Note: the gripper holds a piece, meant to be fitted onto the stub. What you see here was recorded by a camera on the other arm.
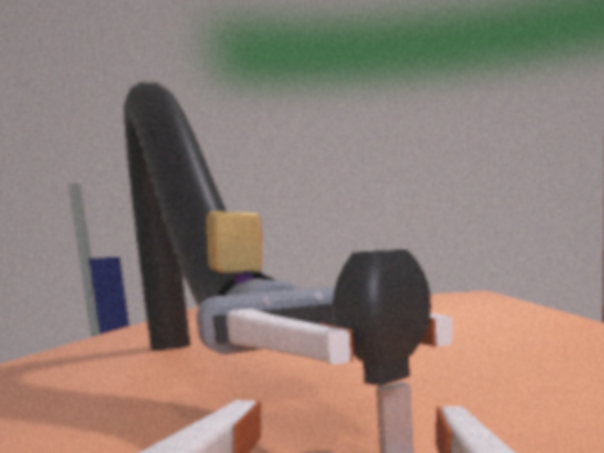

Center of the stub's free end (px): [393, 386]
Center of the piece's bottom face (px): [387, 380]
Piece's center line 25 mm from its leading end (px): [384, 325]
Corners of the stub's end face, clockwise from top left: [375, 387], [403, 382], [410, 384], [382, 390]
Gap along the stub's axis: 8.2 mm
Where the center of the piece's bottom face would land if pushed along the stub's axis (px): [388, 398]
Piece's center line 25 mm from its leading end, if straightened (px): [384, 325]

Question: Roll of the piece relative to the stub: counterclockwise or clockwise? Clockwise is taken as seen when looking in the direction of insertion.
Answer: Counterclockwise

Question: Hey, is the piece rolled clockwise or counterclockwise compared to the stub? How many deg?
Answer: 15.9° counterclockwise

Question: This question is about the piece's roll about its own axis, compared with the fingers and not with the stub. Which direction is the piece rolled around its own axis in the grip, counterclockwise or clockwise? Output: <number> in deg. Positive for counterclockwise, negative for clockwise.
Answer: +15.9

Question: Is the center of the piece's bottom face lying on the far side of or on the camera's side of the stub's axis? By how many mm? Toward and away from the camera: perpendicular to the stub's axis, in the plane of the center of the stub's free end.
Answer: Unclear from this view: somewhere between 27.0 mm to the camera's side and 11.0 mm to the camera's side. I'd look again from closer, or from another side.
